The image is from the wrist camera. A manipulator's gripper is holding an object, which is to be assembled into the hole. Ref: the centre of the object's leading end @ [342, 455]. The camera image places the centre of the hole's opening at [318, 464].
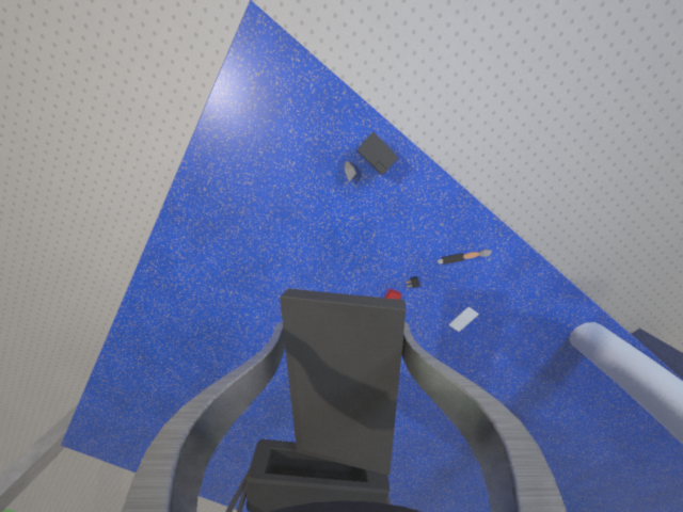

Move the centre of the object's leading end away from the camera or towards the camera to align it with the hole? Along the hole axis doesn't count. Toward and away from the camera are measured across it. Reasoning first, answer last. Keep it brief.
Tip at [342, 455], hole at [318, 464]
Gap along the axis ≈ 9.9 mm
Pushed straight in, it lands at [340, 464]
Its miss has a component of 7.2 px away from the camera
Scale that way ≈ 1.54 px/mm
Offset = 7.2 / 1.54 = 4.7 mm
Answer: towards
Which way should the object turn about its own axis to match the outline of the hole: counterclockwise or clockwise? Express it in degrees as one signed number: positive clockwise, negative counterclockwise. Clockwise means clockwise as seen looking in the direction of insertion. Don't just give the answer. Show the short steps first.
Across its tip, its midline runs from [299, 445] to [389, 466]
Matched to the hole, that would run from [297, 456] to [388, 455]
So it's rolled about 12° clockwise
Answer: -12
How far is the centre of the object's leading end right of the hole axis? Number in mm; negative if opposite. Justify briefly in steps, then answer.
Tip at [342, 455], hole at [318, 464]
Gap along the axis ≈ 9.9 mm
Pushed straight in, it lands at [340, 464]
Its miss has a component of 22.5 px right
Scale that way ≈ 1.35 px/mm
Offset = 22.5 / 1.35 = 16.7 mm
Answer: 16.7
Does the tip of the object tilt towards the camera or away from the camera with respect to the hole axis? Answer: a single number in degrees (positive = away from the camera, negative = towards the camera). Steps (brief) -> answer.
Tip at [342, 455]
50 mm back along its center line: [342, 406]
If it were straight, that would be at [353, 407]
The difference has a component of 2.0 px towards the camera
At about 1.37 px/mm, that's 2.0 / 1.37 = 1.5 mm
Its back end leans asin(1.5 / 50) = 2° that way, so its tip points away from the camera
Answer: 2
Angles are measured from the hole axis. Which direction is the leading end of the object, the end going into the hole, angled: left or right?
right
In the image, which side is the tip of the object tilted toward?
Right
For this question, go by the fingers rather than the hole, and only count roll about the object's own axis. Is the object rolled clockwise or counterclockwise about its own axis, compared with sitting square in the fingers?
clockwise
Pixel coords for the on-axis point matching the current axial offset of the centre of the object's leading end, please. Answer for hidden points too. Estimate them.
[319, 455]
